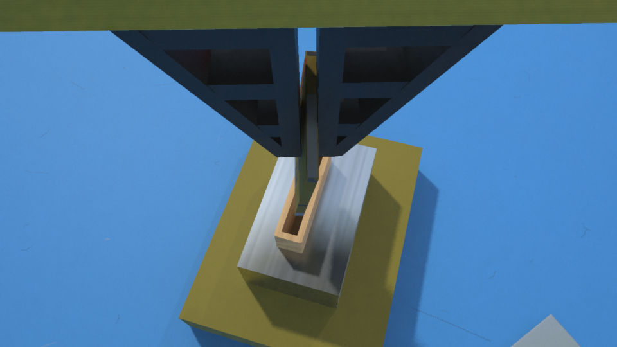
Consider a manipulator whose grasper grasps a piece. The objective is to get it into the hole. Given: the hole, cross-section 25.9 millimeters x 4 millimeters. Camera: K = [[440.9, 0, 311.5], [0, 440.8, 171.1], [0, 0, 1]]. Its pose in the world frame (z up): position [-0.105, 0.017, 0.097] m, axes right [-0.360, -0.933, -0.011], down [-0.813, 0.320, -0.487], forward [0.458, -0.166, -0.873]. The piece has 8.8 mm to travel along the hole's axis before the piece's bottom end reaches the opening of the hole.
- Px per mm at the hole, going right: 3.9
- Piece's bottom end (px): [299, 166]
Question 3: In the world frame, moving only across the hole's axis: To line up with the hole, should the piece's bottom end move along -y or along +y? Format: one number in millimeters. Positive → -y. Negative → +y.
0.6
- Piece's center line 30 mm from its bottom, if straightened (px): [293, 84]
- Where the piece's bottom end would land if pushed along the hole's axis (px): [300, 183]
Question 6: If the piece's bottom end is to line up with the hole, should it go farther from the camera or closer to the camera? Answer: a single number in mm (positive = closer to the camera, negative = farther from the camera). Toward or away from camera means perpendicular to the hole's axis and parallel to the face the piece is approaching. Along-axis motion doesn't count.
1.4
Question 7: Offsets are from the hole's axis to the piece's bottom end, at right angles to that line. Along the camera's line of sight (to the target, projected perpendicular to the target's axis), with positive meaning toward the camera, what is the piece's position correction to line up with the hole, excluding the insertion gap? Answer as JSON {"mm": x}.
{"mm": 1.4}
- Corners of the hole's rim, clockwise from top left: [311, 145], [325, 148], [297, 235], [281, 231]
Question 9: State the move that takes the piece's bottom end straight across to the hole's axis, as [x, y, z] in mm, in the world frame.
[-1.6, -0.6, 0.0]
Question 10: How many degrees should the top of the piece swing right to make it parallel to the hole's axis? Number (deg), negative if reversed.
-5.3
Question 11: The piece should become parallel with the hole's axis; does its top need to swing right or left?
Left
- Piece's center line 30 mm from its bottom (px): [310, 116]
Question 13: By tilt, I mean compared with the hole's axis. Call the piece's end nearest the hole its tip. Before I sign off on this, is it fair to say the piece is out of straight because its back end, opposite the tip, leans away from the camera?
No
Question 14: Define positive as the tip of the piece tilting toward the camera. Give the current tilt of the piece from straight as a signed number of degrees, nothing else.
-12.9
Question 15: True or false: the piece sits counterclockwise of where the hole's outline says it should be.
True.
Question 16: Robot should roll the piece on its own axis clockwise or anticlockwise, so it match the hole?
clockwise
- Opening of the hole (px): [304, 188]
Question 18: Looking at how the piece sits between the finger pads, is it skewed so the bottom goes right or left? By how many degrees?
Left, 5.5°
